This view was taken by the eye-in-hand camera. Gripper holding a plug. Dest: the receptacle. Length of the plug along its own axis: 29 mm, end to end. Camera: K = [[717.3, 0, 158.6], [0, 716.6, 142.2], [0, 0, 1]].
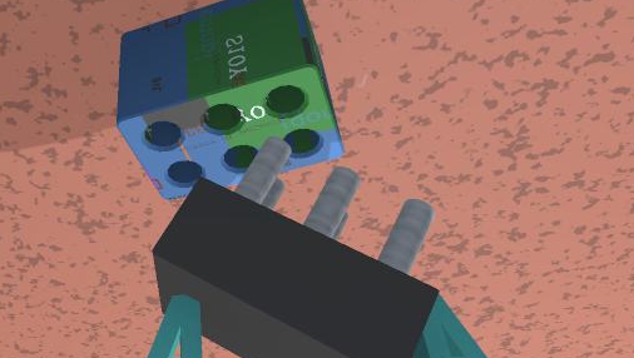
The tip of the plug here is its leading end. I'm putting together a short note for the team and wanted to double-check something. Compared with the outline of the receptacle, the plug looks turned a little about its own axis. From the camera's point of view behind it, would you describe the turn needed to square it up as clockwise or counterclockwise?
Counterclockwise
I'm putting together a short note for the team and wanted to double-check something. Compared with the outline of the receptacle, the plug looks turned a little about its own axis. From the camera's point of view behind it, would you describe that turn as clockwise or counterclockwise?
Clockwise
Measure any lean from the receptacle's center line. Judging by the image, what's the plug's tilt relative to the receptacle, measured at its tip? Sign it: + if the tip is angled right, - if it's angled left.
33°
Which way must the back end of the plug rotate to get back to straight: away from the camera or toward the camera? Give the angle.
Toward the camera, 3°
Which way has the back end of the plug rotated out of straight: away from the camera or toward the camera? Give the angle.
Away from the camera, 3°
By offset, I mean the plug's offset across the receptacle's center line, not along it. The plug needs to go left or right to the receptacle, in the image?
Left
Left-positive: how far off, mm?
-17.3 mm
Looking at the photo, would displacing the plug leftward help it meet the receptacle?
Yes
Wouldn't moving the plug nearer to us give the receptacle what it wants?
No
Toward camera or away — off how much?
2.9 mm toward the camera.
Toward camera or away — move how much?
2.9 mm away from the camera.
